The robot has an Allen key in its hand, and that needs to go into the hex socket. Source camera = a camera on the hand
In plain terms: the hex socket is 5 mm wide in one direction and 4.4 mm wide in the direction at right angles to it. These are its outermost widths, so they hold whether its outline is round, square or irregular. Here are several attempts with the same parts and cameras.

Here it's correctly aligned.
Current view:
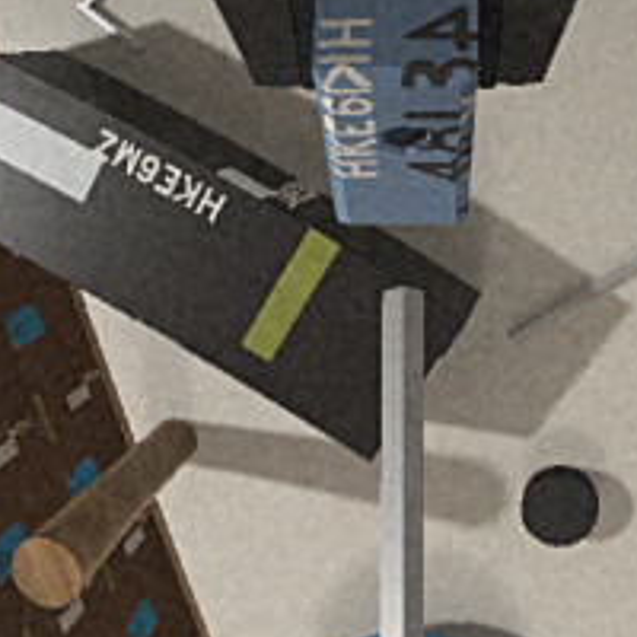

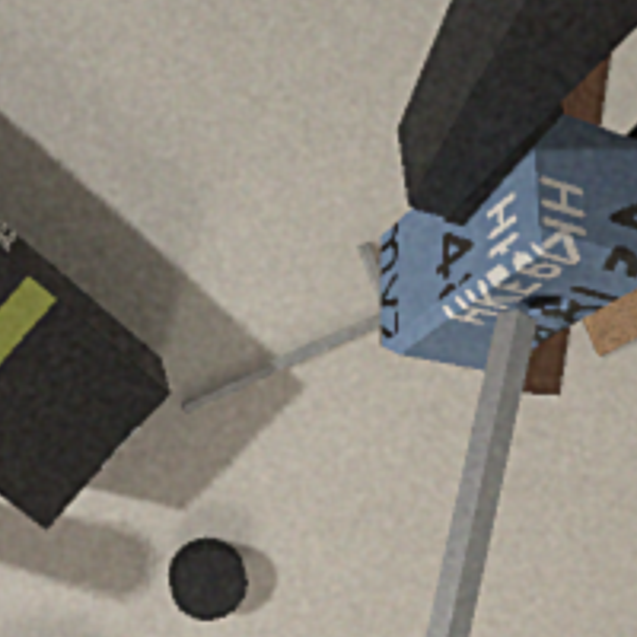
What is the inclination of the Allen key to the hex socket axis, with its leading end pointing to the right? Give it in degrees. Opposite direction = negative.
13
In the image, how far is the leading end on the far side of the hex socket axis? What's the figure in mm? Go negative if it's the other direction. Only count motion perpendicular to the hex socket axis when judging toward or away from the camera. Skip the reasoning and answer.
-3.3
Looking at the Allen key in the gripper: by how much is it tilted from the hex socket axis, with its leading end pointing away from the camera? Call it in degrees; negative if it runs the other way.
4
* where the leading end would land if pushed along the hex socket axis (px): [516, 292]

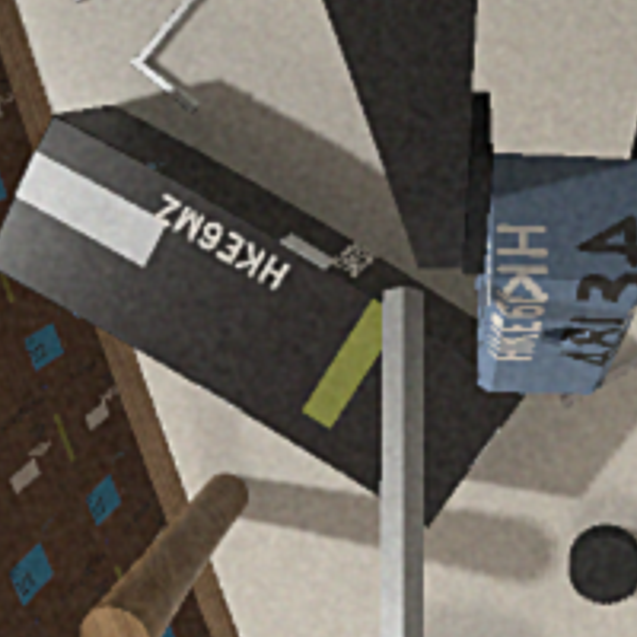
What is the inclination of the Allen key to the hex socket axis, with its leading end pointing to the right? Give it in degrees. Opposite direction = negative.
0
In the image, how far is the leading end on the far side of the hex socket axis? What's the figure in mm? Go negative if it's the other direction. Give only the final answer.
-12.2
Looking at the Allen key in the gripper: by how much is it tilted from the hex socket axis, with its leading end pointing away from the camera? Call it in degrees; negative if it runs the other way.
0
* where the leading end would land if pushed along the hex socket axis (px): [403, 292]

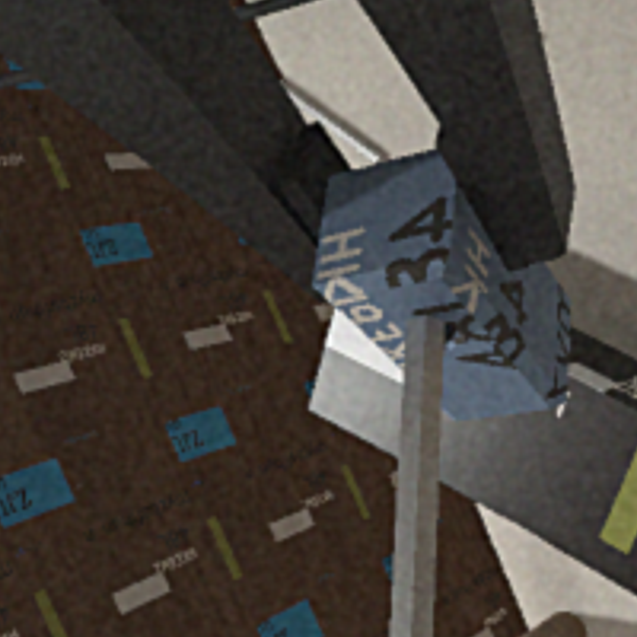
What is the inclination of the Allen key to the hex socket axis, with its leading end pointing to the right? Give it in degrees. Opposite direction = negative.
-2
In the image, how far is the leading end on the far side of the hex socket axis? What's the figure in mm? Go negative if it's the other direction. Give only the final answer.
-2.8
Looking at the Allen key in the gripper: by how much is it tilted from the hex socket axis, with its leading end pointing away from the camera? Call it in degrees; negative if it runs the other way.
0
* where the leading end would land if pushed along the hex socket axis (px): [425, 322]

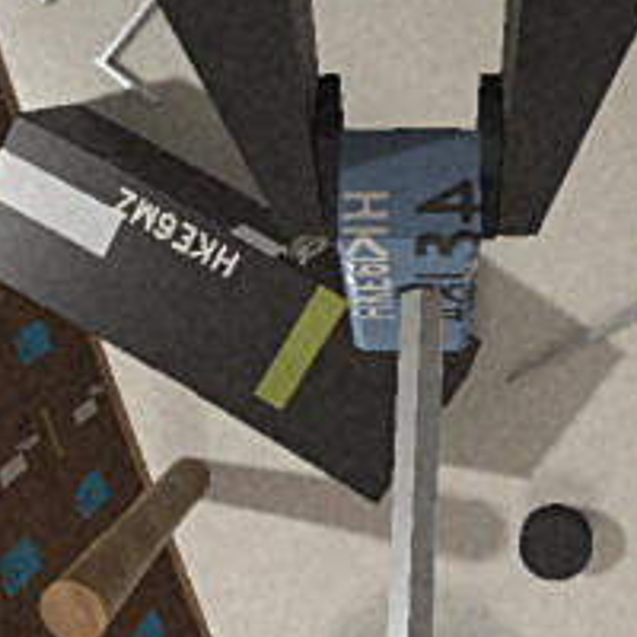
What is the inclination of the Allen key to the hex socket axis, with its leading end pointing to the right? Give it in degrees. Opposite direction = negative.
2
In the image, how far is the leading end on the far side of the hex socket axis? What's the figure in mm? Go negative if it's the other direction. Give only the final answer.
-20.7
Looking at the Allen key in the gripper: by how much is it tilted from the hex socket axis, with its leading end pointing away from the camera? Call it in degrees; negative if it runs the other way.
0
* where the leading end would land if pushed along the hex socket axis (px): [423, 211]

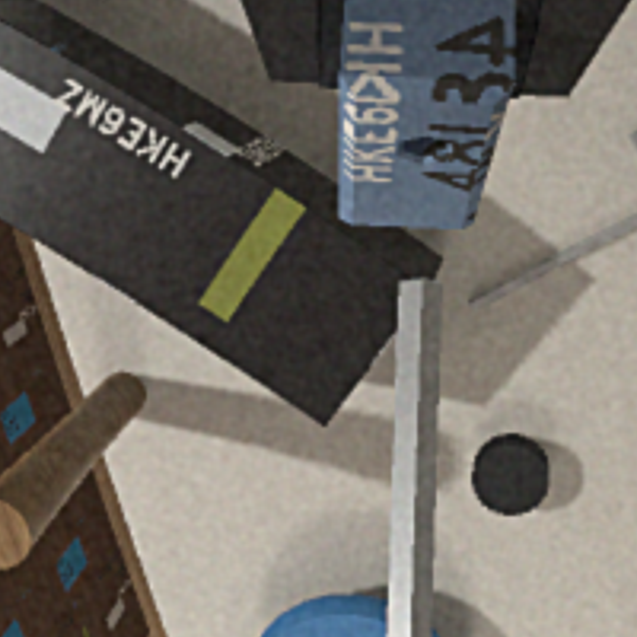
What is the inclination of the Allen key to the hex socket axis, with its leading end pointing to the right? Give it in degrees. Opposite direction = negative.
0
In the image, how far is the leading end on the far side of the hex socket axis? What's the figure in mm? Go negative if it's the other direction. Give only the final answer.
0.0
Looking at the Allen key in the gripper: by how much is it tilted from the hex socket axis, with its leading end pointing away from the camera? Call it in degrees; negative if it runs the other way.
0
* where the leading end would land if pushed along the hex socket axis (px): [425, 150]

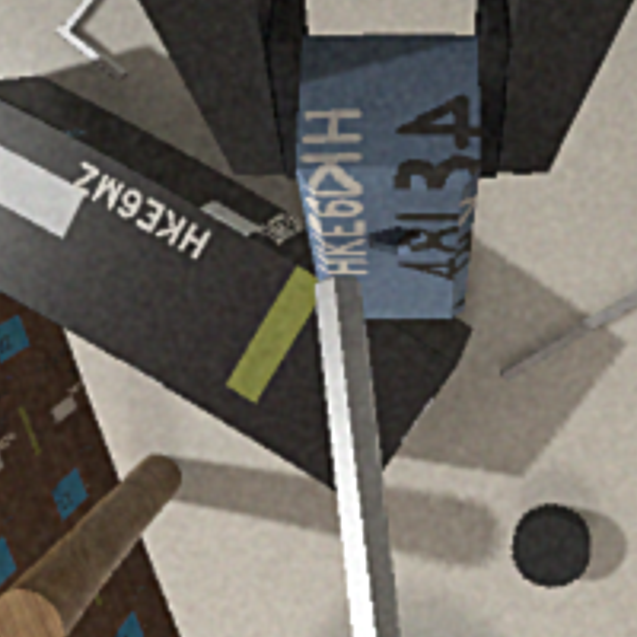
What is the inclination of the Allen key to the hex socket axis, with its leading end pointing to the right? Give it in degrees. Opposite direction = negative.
-7
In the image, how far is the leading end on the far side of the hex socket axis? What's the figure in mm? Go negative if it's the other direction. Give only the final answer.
0.4
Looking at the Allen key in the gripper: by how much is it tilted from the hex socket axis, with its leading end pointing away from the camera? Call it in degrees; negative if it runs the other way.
-6
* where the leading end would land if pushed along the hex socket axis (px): [338, 242]
